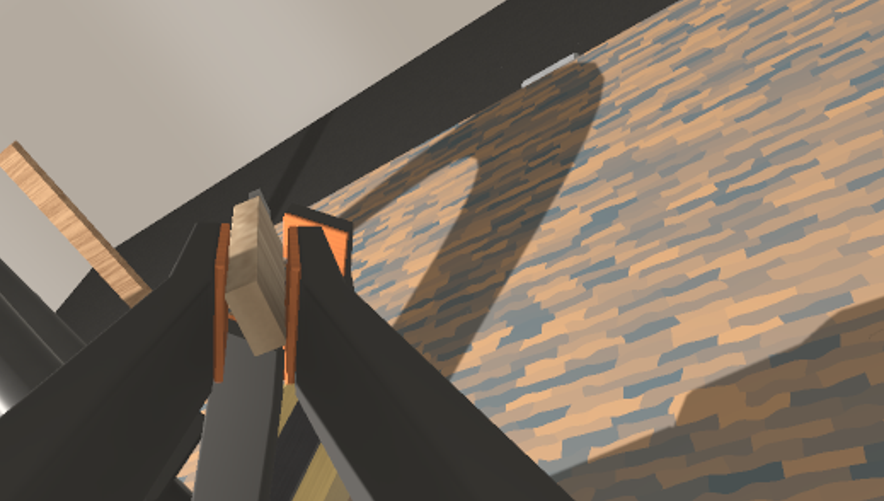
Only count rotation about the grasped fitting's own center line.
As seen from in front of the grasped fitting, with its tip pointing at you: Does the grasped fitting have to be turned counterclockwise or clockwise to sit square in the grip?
counterclockwise
